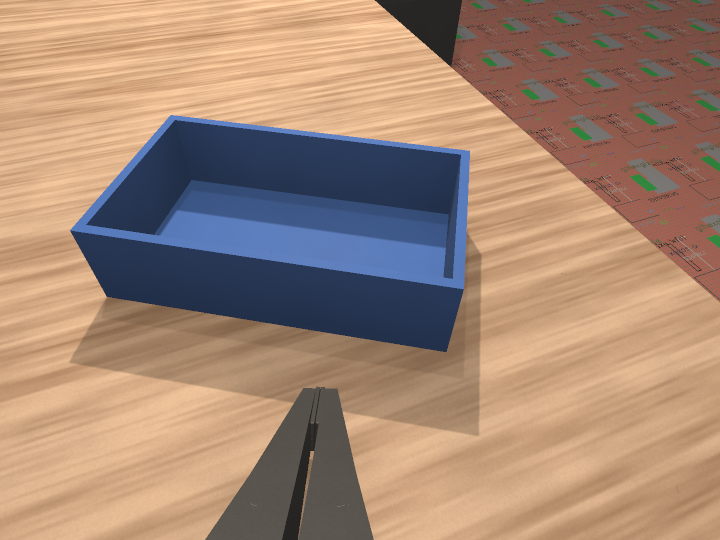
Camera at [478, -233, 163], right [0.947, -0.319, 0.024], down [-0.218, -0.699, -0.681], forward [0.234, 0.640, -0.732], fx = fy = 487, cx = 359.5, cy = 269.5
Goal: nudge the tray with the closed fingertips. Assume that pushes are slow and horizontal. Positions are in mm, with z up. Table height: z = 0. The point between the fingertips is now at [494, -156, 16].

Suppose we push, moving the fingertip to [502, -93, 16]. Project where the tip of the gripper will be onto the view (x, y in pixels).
[298, 262]

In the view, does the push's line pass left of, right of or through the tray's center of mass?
Through it

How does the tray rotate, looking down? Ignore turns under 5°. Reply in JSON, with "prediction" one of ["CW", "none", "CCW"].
{"prediction": "none"}
